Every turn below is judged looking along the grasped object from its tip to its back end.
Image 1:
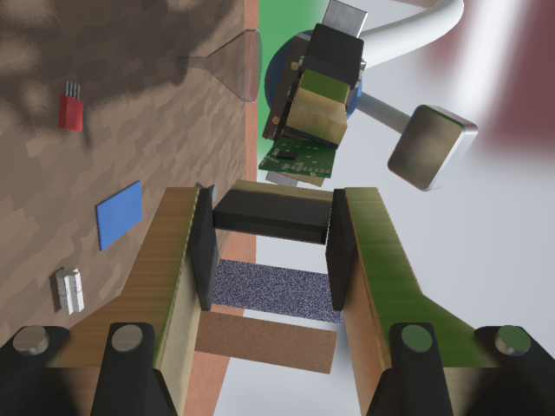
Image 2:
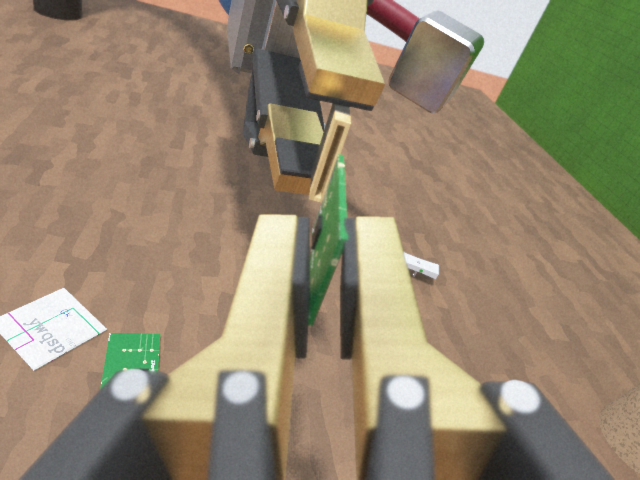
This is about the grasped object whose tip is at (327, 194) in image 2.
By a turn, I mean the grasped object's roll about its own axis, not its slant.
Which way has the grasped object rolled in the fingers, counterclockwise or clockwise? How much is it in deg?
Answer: 16 degrees counterclockwise

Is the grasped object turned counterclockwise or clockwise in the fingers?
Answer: counterclockwise
